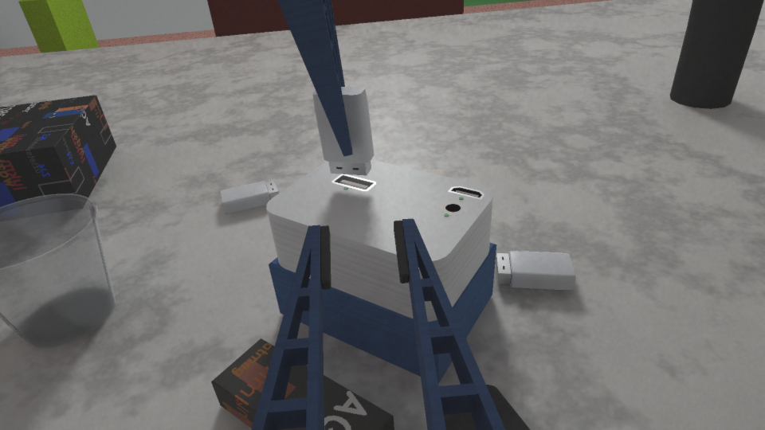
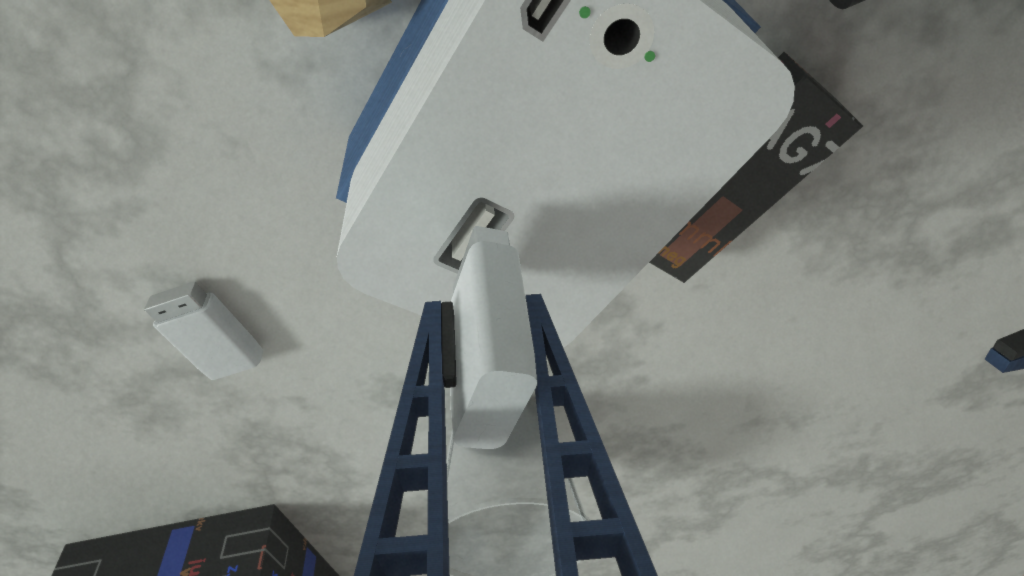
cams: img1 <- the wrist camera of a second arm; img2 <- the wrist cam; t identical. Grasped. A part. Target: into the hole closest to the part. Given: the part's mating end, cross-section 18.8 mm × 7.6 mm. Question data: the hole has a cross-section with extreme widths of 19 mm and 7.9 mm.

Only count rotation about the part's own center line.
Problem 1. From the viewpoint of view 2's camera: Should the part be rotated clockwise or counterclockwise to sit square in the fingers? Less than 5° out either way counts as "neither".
counterclockwise

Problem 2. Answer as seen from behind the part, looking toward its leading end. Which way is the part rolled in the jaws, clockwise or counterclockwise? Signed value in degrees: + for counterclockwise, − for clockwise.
-19

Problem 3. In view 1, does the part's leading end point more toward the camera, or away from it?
away

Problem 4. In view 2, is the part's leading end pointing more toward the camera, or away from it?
away
